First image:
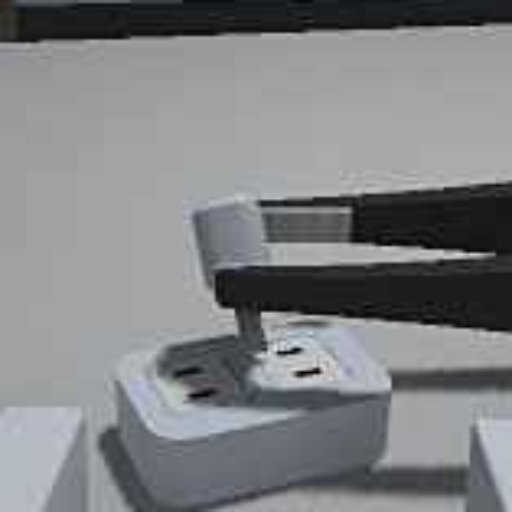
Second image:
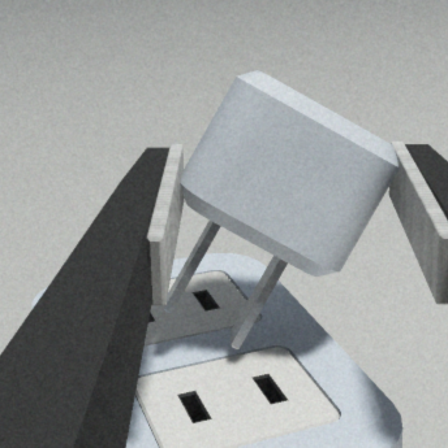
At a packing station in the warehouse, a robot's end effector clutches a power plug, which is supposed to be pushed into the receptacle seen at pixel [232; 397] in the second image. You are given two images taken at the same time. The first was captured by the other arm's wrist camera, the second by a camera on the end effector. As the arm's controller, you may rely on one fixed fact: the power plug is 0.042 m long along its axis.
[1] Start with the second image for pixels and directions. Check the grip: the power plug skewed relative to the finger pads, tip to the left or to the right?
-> left
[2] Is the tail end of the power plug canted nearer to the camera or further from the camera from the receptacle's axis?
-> further
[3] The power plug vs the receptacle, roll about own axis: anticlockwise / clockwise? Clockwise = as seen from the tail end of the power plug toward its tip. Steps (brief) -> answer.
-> Across its tip, its midline runs from (163, 304) to (237, 344)
Matched to the receptacle, that would run from (165, 310) to (233, 337)
So it's rolled about 22° clockwise
Answer: clockwise
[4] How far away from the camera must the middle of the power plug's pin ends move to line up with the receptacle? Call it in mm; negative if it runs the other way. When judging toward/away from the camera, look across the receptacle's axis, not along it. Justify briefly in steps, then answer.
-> The second image: tip at (200, 324), receptacle at (232, 397)
The first image: tip at (256, 353), receptacle at (298, 362)
Let g be the gap along the axis, d the offset away from the second image's camera, and s the offset to the right in the second image
s ≈ -4.9 mm
In the second image it looks 11.7 mm out along the axis: 0.82 g + 0.57 d + 0.01 s = 11.7
In the first image it looks -11.7 mm across the axis (right is positive): -1.0 d - 0.09 s = -11.7
Solving: g = 5.9 mm, d = 12.1 mm
Answer: -12.1
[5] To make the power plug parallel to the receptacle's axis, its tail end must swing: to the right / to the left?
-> left
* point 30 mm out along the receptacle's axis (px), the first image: (301, 266)
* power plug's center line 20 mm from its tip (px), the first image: (241, 282)
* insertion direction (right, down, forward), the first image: [-0.03, 0.87, 0.49]
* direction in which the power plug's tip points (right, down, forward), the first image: [0.21, 0.98, -0.02]
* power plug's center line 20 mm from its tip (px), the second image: (258, 222)
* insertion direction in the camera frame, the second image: [0.02, 0.96, 0.27]
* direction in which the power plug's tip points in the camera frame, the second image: [-0.49, 0.87, 0.04]
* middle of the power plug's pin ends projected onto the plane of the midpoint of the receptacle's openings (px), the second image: (201, 355)
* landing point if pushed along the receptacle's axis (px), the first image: (256, 372)
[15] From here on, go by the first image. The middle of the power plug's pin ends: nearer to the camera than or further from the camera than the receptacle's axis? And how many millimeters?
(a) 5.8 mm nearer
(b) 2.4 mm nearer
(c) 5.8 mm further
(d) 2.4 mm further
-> a
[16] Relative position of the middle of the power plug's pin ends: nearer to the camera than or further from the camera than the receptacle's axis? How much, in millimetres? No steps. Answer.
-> 5.8 mm nearer
